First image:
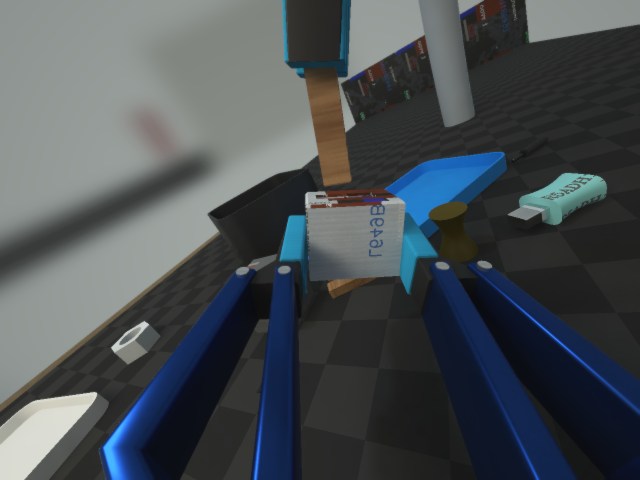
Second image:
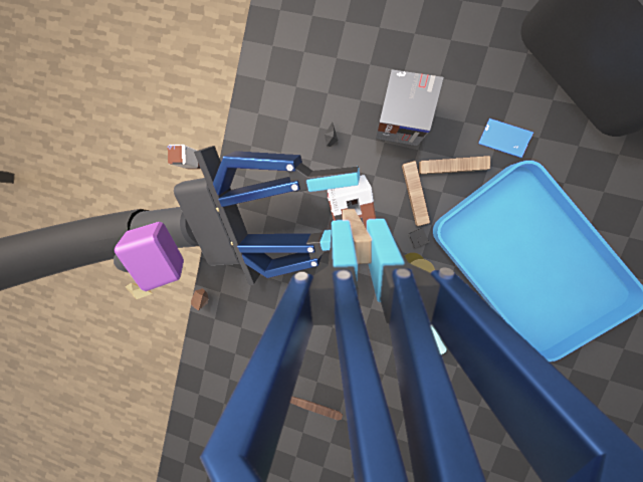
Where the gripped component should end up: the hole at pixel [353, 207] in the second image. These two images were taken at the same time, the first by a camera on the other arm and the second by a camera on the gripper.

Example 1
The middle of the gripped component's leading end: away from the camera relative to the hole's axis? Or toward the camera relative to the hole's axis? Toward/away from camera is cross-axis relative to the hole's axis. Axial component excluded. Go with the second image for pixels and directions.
away

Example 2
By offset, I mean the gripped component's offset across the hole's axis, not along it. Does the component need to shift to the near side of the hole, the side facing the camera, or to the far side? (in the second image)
near
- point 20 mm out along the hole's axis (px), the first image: [328, 152]
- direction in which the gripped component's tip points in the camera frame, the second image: [-0.01, -0.34, 0.94]

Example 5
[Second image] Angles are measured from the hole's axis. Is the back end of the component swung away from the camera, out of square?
No
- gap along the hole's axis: 6.8 mm
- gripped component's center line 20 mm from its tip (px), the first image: [331, 136]
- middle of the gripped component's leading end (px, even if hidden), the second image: [348, 217]
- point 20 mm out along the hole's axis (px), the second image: [357, 218]
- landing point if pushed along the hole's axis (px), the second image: [347, 214]

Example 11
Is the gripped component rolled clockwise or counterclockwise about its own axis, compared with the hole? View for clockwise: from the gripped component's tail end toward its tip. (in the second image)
clockwise

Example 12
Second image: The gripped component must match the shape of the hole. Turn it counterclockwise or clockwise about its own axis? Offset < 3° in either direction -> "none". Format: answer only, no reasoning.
counterclockwise
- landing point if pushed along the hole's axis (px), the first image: [338, 198]
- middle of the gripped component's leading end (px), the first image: [338, 183]

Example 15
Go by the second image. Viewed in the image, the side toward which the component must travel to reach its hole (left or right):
Right

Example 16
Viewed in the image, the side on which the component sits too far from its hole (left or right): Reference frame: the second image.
Left
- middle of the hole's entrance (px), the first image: [329, 196]

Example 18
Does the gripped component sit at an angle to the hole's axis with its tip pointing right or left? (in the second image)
left

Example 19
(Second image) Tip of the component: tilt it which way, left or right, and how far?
3° to the right

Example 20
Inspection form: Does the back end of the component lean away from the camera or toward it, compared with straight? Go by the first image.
The back end leans 2° away from the camera.

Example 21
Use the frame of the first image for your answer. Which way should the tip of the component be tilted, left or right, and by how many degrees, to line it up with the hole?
Left, 8 degrees
